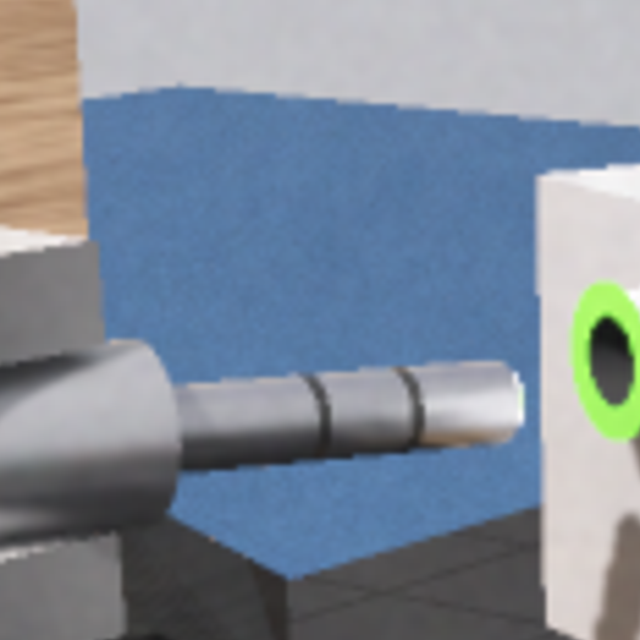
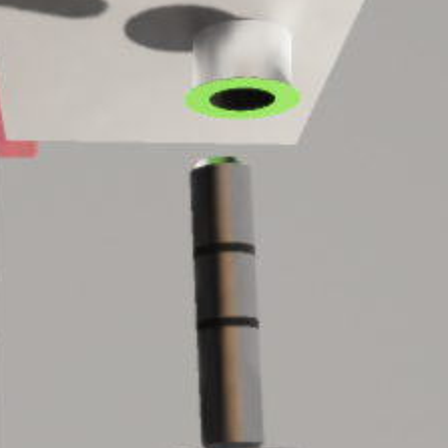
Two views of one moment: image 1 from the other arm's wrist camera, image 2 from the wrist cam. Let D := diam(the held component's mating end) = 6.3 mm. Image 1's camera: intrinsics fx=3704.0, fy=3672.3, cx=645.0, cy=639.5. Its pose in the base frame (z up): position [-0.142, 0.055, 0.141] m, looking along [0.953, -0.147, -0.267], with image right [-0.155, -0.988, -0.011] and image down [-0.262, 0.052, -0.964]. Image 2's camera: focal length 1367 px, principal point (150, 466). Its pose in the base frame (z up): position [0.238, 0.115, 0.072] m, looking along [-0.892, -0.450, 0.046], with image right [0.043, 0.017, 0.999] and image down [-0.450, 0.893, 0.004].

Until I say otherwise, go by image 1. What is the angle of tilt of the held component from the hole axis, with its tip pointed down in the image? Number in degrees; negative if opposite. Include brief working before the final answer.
Tip at (509, 401)
30 mm back along its center line: (140, 433)
If it were straight, that would be at (136, 448)
The difference has a component of 15.2 px up in the image
At about 14.13 px/mm, that's 15.2 / 14.13 = 1.1 mm
Its rear end leans asin(1.1 / 30) = 2° that way, so its tip points down in the image
Final answer: +2

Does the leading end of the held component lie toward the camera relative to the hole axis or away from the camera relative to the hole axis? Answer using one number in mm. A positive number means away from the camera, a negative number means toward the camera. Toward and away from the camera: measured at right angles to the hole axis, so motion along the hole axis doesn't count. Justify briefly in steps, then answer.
Image 1: tip at (509, 401), hole at (611, 361)
Image 2: tip at (220, 162), hole at (242, 99)
Let g be the gap along the axis, d the offset away from image 1's camera, and s the offset downward in image 1
s ≈ 2.0 mm
In image 1 it looks 7.9 mm out along the axis: 0.87 g + 0.49 d = 7.9
In image 2 it looks 6.2 mm out along the axis: 0.94 g - 0.34 d + 0.04 s = 6.2
Solving: g = 7.5 mm, d = 2.8 mm
Final answer: +2.8

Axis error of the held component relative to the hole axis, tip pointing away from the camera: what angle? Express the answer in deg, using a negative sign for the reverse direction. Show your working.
Tip at (509, 401)
30 mm back along its center line: (140, 433)
If it were straight, that would be at (136, 448)
The difference has a component of 5.5 px toward the camera
At about 5.39 px/mm, that's 5.5 / 5.39 = 1.0 mm
Its rear end leans asin(1.0 / 30) = 2° that way, so its tip points away from the camera
Final answer: +2
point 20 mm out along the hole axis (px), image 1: (372, 390)
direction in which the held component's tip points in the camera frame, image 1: [0.85, -0.11, 0.52]
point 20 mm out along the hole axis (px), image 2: (243, 286)
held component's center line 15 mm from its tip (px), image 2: (226, 307)
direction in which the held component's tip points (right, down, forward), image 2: [-0.04, -1.00, 0.06]
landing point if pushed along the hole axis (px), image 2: (219, 91)
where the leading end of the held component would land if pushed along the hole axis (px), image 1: (597, 389)
